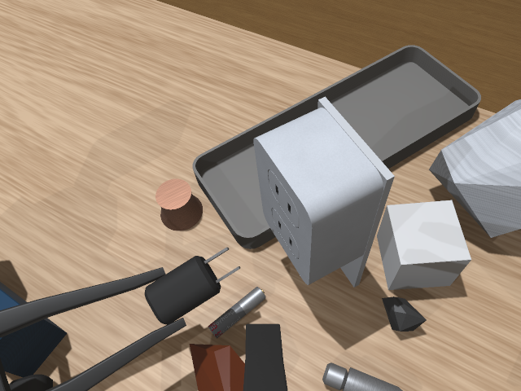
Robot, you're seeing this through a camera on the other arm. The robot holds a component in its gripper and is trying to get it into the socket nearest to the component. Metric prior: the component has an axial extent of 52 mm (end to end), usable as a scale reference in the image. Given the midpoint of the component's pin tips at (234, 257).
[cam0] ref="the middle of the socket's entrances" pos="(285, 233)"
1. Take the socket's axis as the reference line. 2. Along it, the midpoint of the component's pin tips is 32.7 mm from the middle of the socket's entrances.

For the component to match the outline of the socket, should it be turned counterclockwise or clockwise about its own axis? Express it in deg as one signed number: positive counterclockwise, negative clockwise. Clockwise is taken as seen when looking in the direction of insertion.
22
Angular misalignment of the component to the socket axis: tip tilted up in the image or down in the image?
up
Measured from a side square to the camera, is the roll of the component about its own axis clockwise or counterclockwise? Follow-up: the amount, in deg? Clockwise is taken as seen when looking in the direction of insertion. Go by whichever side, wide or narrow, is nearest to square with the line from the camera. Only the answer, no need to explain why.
3° counterclockwise
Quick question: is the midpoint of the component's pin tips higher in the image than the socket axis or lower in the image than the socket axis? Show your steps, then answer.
Tip at (234, 257), socket at (285, 233)
Gap along the axis ≈ 32.7 mm
Pushed straight in, it lands at (284, 231)
Its miss has a component of 1.9 px up in the image
Scale that way ≈ 1.72 px/mm
Offset = 1.9 / 1.72 = 1.1 mm
Answer: higher
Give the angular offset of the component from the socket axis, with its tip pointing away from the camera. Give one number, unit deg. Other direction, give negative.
-9
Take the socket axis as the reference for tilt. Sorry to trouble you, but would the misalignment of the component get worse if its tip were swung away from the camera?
No
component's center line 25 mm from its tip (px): (196, 281)
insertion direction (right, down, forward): [0.88, -0.43, 0.18]
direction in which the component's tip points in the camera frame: [0.85, -0.53, 0.03]
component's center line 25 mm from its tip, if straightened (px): (194, 278)
